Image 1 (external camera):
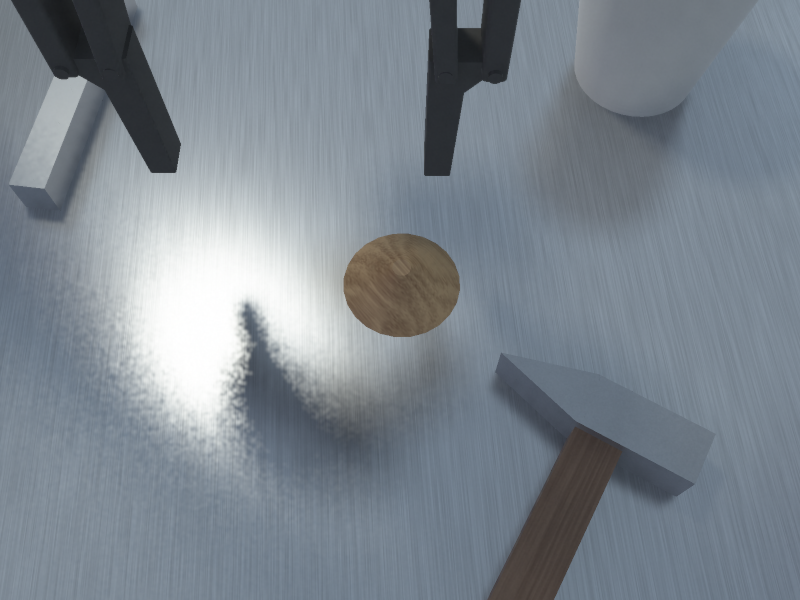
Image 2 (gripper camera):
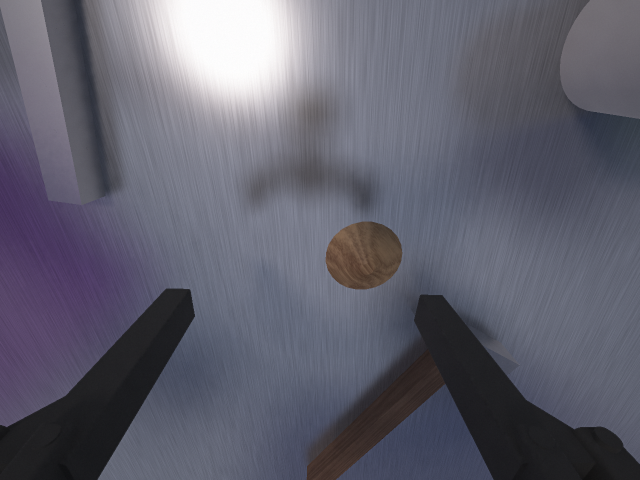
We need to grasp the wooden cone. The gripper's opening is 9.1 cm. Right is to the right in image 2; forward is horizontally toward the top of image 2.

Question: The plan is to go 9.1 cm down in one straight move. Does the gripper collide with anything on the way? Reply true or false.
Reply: true
